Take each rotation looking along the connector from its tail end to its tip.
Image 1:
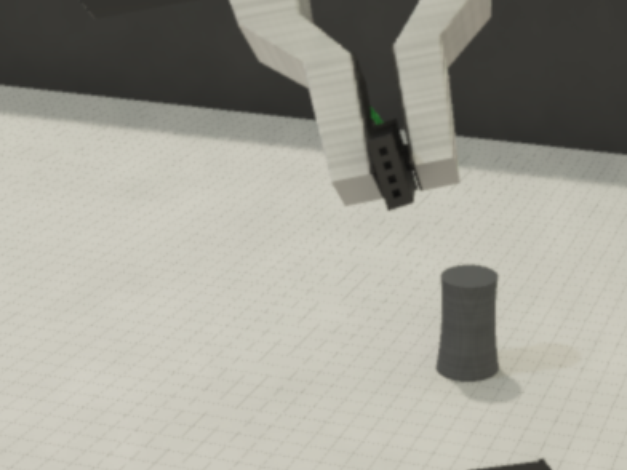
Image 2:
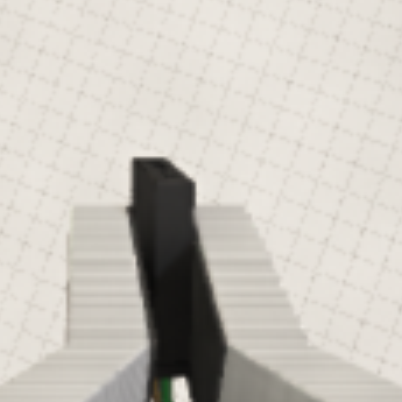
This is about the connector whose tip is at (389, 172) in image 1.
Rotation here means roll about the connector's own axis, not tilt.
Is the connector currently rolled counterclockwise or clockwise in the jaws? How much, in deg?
Clockwise, 6 deg
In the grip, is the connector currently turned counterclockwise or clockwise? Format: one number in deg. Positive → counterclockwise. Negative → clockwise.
-6
